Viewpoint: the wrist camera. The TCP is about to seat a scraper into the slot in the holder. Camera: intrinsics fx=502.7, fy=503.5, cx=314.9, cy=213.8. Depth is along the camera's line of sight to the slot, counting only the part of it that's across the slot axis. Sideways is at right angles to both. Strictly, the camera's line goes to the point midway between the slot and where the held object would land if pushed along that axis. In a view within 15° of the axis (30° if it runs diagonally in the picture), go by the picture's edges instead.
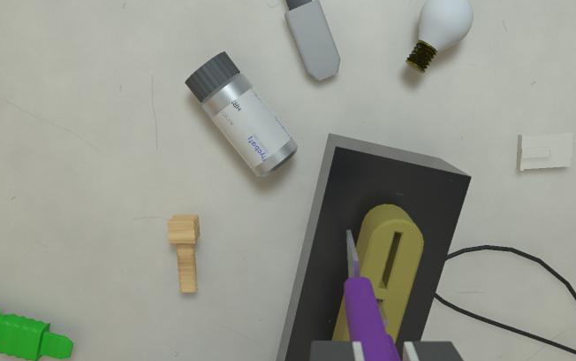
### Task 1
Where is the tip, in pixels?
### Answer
(348, 251)
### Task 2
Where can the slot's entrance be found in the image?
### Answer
(390, 261)
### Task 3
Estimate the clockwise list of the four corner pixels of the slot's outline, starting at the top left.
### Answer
(395, 232), (402, 234), (386, 289), (379, 288)
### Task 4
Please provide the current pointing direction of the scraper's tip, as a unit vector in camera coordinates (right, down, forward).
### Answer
[-0.01, -0.27, 0.96]
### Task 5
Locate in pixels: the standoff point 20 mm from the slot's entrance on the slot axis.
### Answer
(400, 280)
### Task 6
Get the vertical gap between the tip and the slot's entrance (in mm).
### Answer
0 mm
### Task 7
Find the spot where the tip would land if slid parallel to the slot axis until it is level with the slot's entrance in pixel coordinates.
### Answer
(348, 251)
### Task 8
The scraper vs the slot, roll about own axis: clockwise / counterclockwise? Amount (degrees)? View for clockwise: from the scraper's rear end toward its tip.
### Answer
Counterclockwise, 16°
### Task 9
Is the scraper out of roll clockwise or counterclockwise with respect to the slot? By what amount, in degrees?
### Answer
Counterclockwise, 16°
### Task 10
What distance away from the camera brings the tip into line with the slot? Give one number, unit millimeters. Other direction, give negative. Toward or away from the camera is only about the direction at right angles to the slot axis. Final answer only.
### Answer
11
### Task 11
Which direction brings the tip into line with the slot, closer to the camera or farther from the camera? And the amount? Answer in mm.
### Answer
Farther, 11 mm
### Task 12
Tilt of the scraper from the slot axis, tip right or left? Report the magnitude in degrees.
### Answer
Right, 1°
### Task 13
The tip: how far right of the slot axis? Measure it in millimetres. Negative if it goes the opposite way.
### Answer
-15
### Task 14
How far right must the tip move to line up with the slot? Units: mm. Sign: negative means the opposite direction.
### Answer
15
